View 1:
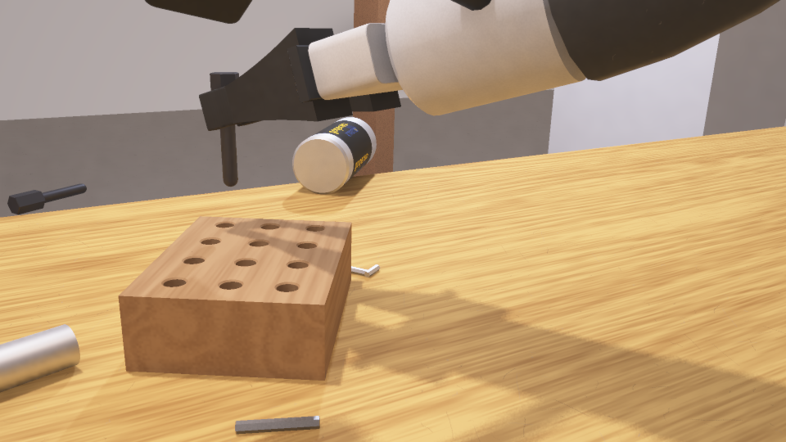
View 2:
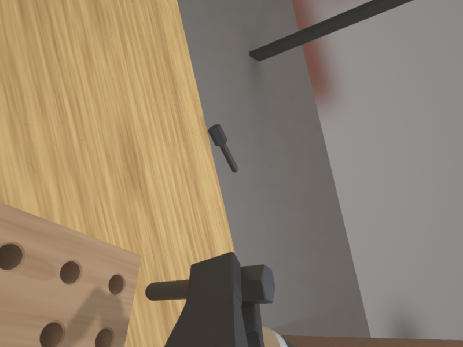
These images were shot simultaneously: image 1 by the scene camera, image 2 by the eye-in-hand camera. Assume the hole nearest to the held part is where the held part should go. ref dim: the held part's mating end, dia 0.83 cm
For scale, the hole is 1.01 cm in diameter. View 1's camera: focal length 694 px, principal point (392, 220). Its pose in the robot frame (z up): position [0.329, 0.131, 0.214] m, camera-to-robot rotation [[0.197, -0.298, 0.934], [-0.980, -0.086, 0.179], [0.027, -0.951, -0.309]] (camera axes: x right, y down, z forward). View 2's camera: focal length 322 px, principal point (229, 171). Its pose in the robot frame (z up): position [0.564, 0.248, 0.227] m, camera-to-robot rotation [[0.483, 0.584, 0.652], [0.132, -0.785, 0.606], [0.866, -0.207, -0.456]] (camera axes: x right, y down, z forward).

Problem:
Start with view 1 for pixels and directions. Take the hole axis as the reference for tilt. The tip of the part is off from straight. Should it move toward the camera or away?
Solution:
away

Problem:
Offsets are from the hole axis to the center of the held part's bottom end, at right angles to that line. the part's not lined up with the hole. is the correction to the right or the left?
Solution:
to the left

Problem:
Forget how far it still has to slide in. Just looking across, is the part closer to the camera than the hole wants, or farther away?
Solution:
closer
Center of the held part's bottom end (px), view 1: (230, 186)
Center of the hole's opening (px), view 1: (225, 224)
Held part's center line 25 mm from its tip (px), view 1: (228, 142)
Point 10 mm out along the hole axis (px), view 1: (224, 207)
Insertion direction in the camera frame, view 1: [-0.03, 0.95, 0.31]
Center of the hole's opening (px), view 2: (117, 284)
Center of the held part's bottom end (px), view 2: (147, 292)
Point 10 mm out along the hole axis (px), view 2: (131, 283)
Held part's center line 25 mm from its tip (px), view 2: (190, 289)
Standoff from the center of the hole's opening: 22.9 mm
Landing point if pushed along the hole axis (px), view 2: (114, 293)
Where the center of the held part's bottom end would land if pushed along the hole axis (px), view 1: (232, 225)

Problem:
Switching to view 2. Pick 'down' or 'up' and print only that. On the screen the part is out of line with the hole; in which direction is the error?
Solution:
down

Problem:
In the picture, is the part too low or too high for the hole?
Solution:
It's too low in the picture.
